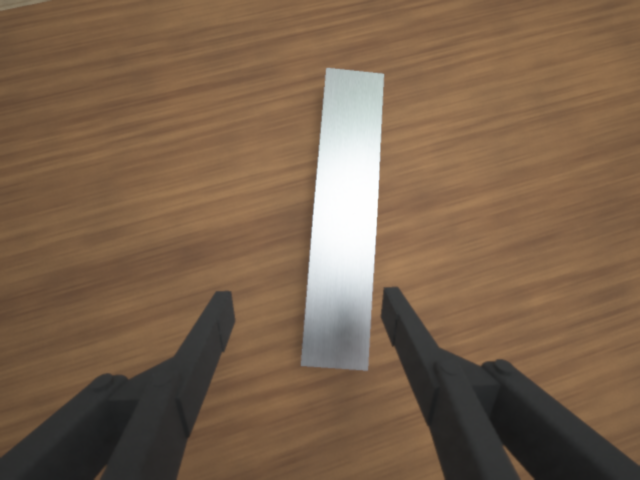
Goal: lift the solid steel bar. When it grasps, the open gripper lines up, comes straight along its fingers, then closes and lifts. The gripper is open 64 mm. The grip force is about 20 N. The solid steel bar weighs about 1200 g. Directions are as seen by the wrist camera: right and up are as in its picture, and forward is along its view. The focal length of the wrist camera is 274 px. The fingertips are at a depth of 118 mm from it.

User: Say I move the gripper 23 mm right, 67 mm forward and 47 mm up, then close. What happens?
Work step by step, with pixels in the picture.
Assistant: Open fingertips: [298, 212] and [392, 210]
Their height above the table: 8 mm
Way in: clear.
The fingers overlap it by 20 mm from their tips.
Width at the pads: 41 mm
Once gripped, the pads press on it about 5° from head-on.
Weight: about 1200 g
Center of mass: [343, 212]
The pads can hold that.
Answer: It's held firmly, and lifts cleanly.

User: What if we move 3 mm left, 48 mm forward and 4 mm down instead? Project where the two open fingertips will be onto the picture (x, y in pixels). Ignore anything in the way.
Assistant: [253, 293] and [358, 290]

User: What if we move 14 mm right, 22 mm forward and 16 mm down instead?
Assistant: [274, 327] and [399, 323]

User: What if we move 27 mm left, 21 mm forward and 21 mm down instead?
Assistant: [192, 338] and [319, 334]

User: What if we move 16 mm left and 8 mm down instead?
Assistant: [197, 325] and [346, 320]

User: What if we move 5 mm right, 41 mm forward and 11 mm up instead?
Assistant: [264, 270] and [374, 268]

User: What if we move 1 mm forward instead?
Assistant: [234, 305] and [381, 301]
